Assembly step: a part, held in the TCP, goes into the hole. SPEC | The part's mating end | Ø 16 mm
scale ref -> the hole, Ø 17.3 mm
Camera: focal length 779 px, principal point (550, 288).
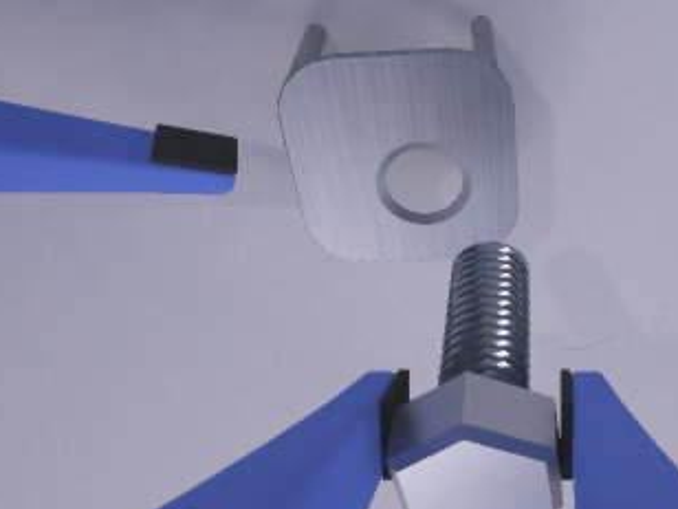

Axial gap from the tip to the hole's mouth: 28.4 mm
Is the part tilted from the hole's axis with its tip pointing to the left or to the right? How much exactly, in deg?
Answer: 5.2° right
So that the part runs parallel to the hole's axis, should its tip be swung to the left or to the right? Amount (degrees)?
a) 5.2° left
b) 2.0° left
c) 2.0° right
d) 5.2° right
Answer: a
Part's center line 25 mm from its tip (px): (485, 360)
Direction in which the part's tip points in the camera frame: [-0.02, -0.65, 0.76]
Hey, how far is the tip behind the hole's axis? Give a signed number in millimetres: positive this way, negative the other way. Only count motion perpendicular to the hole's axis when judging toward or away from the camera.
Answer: 3.4
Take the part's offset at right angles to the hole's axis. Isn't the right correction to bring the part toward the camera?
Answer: Yes
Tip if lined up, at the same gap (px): (421, 258)
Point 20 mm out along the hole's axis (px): (422, 234)
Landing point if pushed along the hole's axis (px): (484, 196)
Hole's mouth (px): (424, 184)
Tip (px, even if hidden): (490, 270)
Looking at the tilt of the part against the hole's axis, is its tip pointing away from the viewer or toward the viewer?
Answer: Toward
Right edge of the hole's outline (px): (462, 184)
